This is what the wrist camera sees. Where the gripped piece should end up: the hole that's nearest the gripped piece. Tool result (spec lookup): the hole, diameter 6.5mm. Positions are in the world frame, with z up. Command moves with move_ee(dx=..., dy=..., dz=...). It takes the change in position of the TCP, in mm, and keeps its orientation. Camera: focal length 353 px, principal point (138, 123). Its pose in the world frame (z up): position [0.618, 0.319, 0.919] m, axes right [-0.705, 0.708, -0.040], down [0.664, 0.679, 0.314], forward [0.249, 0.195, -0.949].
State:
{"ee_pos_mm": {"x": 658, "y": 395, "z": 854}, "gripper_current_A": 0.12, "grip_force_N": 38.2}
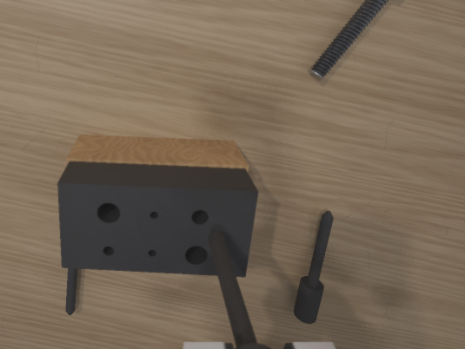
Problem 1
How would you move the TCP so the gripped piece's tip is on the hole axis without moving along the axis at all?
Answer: move_ee(dx=2, dy=-4, dz=0)
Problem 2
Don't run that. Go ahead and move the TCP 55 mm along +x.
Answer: move_ee(dx=55, dy=0, dz=0)
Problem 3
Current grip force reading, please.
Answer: 38.2 N
